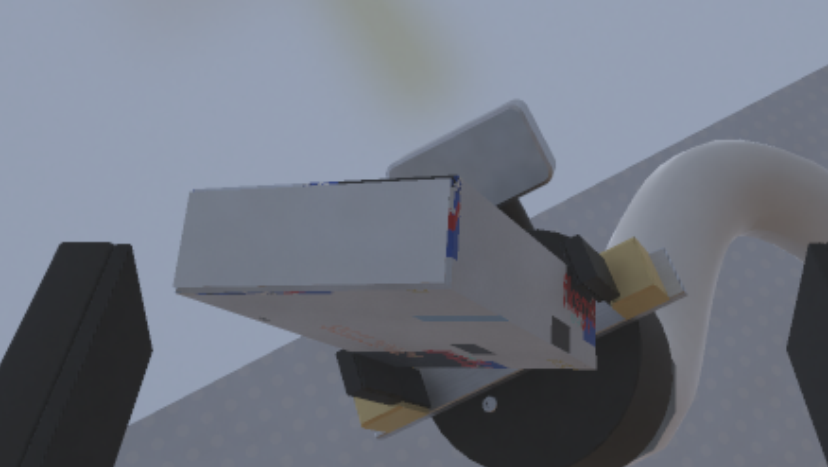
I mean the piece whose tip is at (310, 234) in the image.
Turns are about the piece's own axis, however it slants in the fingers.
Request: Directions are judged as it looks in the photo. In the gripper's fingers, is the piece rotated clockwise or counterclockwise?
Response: clockwise

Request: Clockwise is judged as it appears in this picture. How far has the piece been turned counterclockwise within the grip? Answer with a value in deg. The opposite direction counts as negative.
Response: -24
